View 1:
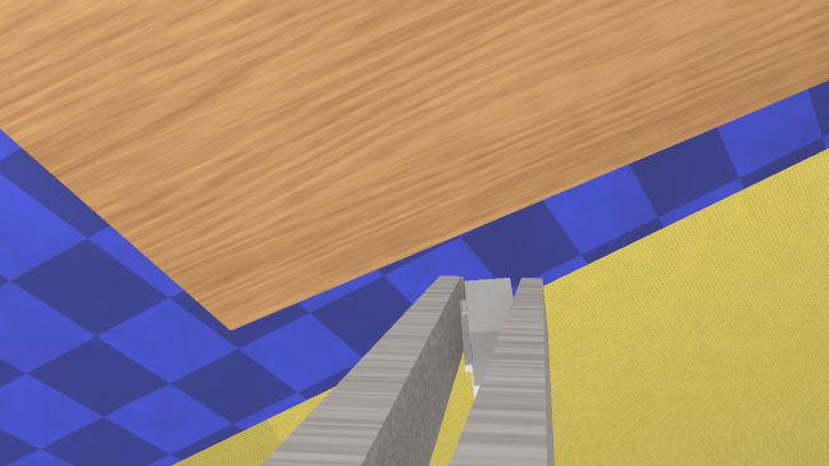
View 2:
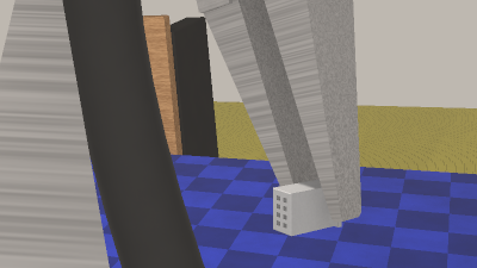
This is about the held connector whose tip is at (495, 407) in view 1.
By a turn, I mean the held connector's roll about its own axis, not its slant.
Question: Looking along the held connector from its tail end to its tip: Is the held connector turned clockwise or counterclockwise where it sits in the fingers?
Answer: Counterclockwise
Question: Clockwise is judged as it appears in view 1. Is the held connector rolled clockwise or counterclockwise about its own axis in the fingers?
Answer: Counterclockwise
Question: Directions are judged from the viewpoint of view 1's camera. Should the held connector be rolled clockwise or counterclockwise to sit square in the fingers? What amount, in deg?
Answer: Clockwise, 17 degrees
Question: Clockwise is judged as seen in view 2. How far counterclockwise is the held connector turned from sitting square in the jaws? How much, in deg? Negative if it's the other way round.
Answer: -17
